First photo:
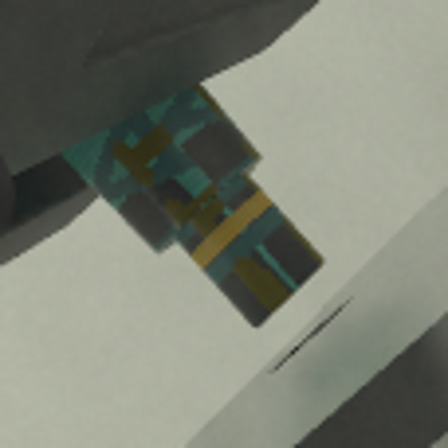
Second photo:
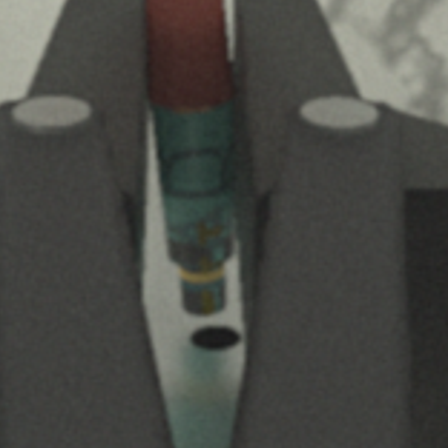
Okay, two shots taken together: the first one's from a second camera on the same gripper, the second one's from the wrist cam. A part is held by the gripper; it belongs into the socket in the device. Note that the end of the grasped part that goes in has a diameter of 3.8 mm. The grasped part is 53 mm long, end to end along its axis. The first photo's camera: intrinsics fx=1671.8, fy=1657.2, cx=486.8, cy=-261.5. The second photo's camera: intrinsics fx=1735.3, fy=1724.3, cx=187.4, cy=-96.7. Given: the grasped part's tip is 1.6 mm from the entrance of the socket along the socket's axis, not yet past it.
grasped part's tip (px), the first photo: (291, 295)
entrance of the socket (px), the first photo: (311, 335)
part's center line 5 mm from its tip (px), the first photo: (207, 201)
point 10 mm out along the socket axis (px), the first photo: (144, 133)
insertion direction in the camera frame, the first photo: [0.66, 0.73, -0.16]
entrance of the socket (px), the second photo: (215, 337)
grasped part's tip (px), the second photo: (204, 305)
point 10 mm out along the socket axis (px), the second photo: (213, 224)
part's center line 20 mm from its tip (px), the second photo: (190, 75)
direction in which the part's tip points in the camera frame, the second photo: [0.06, 0.96, 0.27]
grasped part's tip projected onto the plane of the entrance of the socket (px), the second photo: (204, 322)
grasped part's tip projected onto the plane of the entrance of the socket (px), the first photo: (317, 327)

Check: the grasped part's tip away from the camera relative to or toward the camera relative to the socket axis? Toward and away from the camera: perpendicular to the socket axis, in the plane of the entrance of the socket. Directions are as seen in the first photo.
away

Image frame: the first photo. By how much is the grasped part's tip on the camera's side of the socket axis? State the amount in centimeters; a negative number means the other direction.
-0.25
